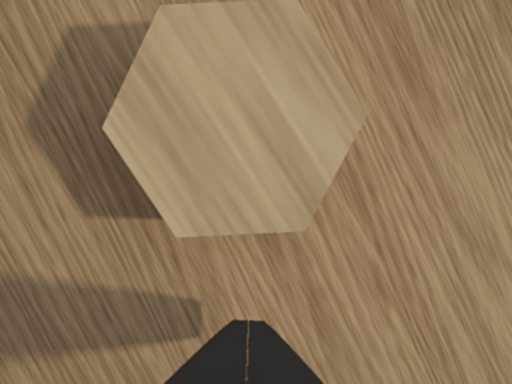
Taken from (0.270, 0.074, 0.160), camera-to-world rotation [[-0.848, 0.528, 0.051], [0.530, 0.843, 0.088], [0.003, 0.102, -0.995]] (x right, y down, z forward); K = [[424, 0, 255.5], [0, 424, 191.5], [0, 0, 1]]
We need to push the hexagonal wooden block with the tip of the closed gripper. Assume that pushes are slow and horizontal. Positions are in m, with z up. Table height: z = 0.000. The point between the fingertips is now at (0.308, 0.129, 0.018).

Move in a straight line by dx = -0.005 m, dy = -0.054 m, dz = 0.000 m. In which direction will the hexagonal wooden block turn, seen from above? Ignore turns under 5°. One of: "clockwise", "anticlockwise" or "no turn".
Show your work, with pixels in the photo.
The push goes from (247, 339) to (175, 202).
In the photo, it goes mostly up.
The center of mass is at (236, 124).
The push's line passes left of the center of mass.
Pushing up, left of the center of mass, turns it clockwise.
Answer: clockwise

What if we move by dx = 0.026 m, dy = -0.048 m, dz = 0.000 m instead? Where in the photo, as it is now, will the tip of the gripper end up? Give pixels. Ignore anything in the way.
(110, 263)

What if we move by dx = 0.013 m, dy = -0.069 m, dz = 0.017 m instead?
(85, 198)
